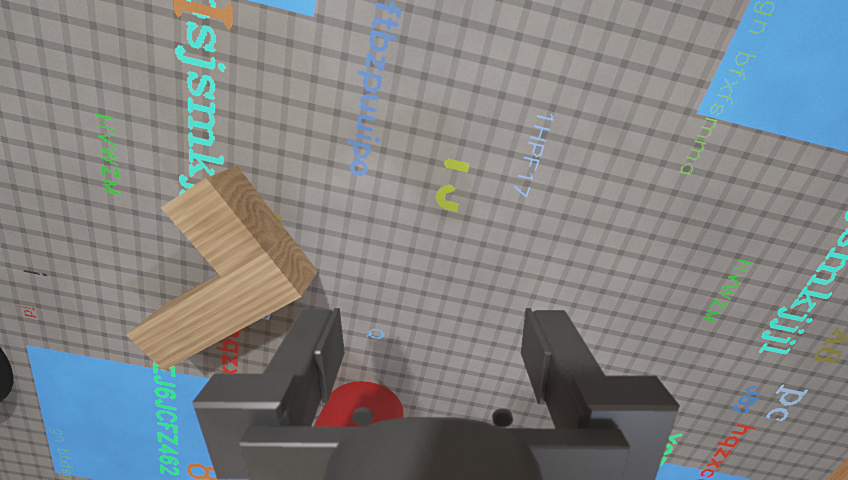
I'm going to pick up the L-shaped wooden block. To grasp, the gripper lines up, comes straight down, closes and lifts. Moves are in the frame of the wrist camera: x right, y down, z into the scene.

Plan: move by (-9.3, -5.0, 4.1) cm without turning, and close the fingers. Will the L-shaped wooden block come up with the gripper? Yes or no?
Yes
